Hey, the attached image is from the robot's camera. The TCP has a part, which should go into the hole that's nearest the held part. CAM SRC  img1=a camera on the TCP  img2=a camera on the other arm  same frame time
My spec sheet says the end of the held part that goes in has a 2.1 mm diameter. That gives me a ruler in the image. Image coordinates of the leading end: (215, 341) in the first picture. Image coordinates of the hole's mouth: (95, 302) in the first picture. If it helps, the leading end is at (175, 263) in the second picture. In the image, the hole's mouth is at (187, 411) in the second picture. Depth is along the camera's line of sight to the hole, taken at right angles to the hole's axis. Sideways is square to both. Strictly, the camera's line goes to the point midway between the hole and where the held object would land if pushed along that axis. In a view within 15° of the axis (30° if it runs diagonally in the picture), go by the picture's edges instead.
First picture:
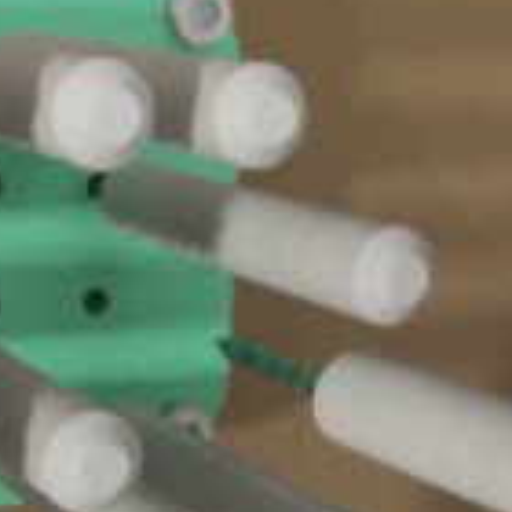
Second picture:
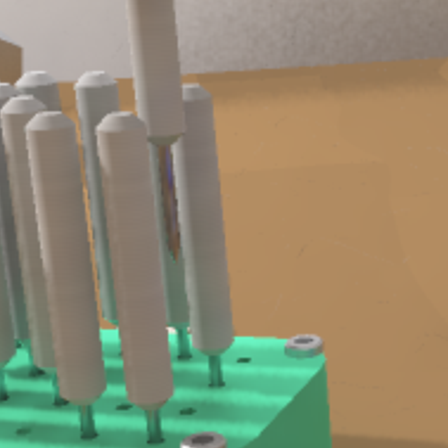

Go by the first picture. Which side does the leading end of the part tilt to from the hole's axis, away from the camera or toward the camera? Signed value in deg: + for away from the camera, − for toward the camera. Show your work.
If it were straight, the part would be seen about 31° from end-on
It's seen about 31° from end-on
Its rear end leans 31 - 31 = 0°
Final answer: 0
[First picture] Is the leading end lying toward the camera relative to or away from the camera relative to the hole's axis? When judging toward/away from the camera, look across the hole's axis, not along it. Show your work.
The first picture: leading end at (215, 341), hole at (95, 302)
The second picture: leading end at (175, 263), hole at (187, 411)
Let g be the gap along the axis, d the offset away from the first picture's camera, and s the offset downward in the first picture
s ≈ -1.2 mm
In the first picture it looks 10.0 mm out along the axis: 0.45 g + 0.89 d + 0.01 s = 10.0
In the second picture it looks 22.5 mm out along the axis: 0.92 g - 0.3 d - 0.23 s = 22.5
Solving: g = 23.9 mm, d = -0.8 mm
Final answer: toward
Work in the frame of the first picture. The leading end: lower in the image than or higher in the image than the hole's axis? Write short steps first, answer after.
Leading end at (215, 341), hole at (95, 302)
Gap along the axis ≈ 23.7 mm
Pushed straight in, it lands at (93, 287)
Its miss has a component of 12.7 px up in the image
Scale that way ≈ 10.66 px/mm
Offset = 12.7 / 10.66 = 1.2 mm
Final answer: higher
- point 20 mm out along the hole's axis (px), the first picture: (196, 348)
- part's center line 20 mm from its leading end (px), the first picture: (351, 396)
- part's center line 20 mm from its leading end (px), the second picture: (162, 134)
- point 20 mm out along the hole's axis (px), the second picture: (175, 290)
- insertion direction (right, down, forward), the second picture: [0.04, 0.96, 0.28]
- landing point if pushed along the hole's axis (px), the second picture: (190, 407)
